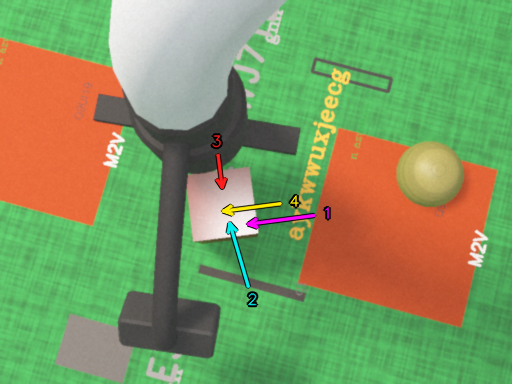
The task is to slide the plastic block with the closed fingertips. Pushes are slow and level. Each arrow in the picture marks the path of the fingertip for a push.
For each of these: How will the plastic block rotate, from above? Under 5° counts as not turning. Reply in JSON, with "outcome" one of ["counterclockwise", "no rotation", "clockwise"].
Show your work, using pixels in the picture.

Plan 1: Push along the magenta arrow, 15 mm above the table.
Center of mass: (224, 208)
Path: (313, 215) to (248, 224)
Looking along the push, its line passes 13 mm left of the center of mass.
Pushing on the left turns it clockwise.
Answer: {"outcome": "clockwise"}
